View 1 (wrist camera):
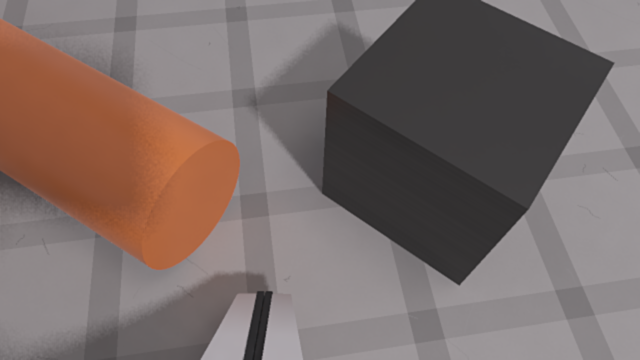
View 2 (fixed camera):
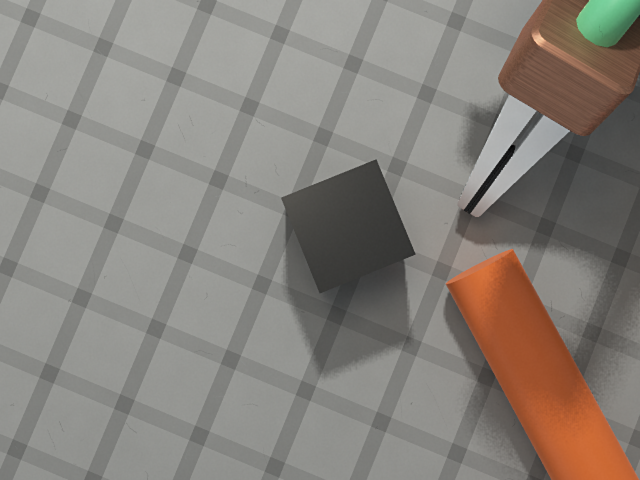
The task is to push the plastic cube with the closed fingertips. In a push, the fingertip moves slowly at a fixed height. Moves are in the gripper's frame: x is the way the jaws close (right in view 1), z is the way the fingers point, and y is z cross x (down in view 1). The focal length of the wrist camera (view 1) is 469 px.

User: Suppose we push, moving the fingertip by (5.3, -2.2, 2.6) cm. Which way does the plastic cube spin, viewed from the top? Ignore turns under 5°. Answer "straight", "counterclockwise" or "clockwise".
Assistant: counterclockwise

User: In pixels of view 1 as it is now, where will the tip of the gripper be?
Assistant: (479, 176)

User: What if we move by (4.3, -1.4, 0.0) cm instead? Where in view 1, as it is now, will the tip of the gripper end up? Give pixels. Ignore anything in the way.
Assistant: (469, 252)
